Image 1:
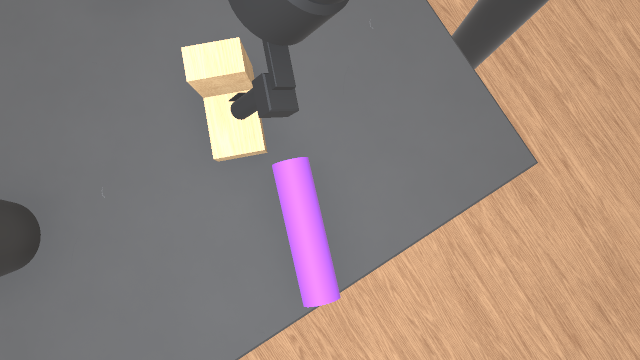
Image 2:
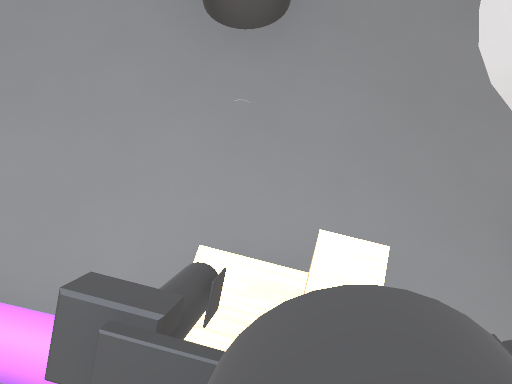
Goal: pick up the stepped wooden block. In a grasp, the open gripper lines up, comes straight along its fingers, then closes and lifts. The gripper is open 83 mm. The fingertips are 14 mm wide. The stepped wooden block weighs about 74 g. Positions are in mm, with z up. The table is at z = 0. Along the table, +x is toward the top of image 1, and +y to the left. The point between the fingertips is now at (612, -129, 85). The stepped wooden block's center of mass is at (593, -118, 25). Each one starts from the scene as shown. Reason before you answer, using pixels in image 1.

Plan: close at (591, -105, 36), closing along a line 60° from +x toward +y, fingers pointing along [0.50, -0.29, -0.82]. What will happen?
Open fingertips: (166, 66) and (252, 116)
Their height above the table: 36 mm
Way in: clear.
The fingers overlap it by 18 mm from their tips.
They meet a corner or a slope.
That's too steep for friction to hold.
Answer: It slips out as the fingers close.

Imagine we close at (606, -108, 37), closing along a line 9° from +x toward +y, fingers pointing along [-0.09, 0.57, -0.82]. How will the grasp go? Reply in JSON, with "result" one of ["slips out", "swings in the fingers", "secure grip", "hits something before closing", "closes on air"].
Open fingertips: (205, 24) and (219, 121)
Their height above the table: 37 mm
Way in: clear.
The fingers overlap it by 41 mm from their tips.
Width at the pads: 26 mm
Once gripped, the pads press on it head-on.
Weight: about 74 g
Center of mass: (227, 92)
The pads can hold that.
Answer: {"result": "secure grip"}

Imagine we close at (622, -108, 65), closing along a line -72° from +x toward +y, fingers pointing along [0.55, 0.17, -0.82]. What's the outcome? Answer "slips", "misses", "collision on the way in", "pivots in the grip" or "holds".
Open fingertips: (151, 56) and (255, 24)
Their height above the table: 65 mm
Way in: clear.
The fingers overlap it by 6 mm from their tips.
Width at the pads: 45 mm
Once gripped, the pads press on it head-on.
Weight: about 74 g
Center of mass: (227, 92)
The pads can hold that.
Answer: holds

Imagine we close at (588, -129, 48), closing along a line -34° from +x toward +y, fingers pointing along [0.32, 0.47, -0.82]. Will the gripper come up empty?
Open fingertips: (205, 133) and (265, 48)
Their height above the table: 48 mm
Way in: clear.
The fingers overlap it by 14 mm from their tips.
They meet a corner or a slope.
That's too steep for friction to hold.
Answer: Yes.

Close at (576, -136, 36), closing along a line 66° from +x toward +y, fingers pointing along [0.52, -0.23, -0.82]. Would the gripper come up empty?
Open fingertips: (199, 89) and (292, 129)
Their height above the table: 36 mm
Way in: a finger hits the stepped wooden block at (191, 86).
Answer: Yes
